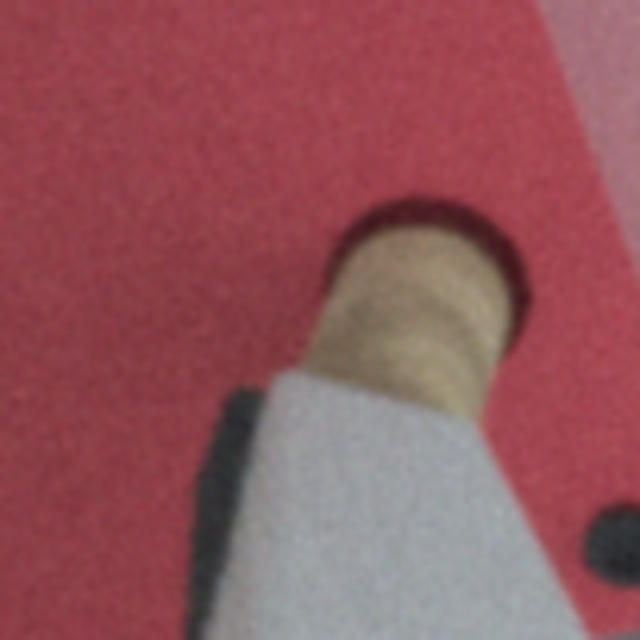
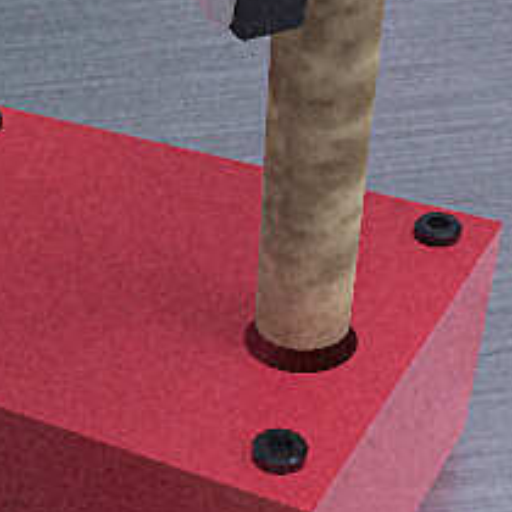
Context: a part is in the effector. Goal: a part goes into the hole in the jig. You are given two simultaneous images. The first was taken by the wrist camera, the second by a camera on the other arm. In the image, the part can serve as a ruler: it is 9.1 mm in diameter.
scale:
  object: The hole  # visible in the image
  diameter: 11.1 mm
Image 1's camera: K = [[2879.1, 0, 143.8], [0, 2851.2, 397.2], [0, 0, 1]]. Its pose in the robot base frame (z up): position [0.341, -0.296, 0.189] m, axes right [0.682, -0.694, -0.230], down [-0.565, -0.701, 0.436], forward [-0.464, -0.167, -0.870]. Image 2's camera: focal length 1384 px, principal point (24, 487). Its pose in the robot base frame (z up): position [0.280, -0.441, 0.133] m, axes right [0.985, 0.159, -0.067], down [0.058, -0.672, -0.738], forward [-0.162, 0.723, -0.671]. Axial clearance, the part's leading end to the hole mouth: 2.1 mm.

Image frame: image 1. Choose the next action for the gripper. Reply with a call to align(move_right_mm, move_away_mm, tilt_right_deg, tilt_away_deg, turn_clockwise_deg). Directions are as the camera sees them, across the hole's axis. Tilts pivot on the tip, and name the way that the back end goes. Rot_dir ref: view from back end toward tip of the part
align(0.0, 0.0, 0, 0, 0)
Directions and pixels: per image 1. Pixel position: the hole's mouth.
(427, 292)
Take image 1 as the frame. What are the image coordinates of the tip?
(421, 308)
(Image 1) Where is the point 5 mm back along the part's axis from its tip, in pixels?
(406, 348)
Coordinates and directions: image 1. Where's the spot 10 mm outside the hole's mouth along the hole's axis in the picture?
(398, 372)
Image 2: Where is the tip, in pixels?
(301, 321)
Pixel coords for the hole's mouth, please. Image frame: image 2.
(300, 339)
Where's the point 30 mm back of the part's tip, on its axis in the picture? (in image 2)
(326, 27)
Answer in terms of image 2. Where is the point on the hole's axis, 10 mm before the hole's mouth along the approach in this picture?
(307, 253)
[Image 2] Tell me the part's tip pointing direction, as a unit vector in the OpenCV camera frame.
[0.07, 0.74, 0.67]
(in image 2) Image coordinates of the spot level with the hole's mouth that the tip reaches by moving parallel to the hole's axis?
(300, 339)
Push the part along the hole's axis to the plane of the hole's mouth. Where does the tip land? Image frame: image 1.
(427, 292)
